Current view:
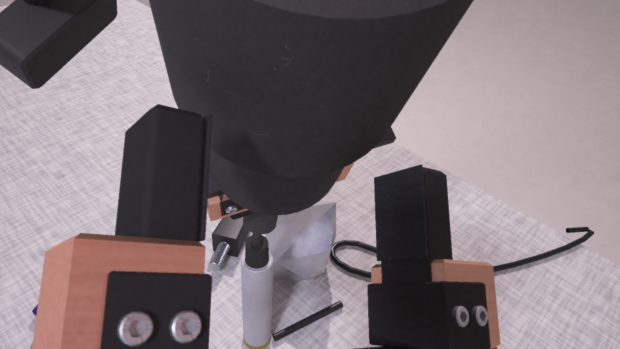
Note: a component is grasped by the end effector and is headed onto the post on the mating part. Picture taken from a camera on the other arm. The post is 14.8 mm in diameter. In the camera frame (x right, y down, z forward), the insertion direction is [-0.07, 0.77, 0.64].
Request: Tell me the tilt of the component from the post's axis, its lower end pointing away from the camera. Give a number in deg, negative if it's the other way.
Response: 0

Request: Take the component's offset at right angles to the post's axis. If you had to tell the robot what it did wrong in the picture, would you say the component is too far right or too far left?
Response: I'd say it's too far right.

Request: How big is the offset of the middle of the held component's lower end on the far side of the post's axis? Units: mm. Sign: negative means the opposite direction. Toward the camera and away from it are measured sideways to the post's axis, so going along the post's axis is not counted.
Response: -2.9

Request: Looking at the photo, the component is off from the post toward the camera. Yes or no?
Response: Yes
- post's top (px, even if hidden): (256, 231)
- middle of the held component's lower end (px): (259, 222)
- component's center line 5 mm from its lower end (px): (260, 216)
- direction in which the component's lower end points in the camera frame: [-0.18, 0.77, 0.62]
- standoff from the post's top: 10.1 mm
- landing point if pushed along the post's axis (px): (259, 234)
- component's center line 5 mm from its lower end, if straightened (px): (259, 216)
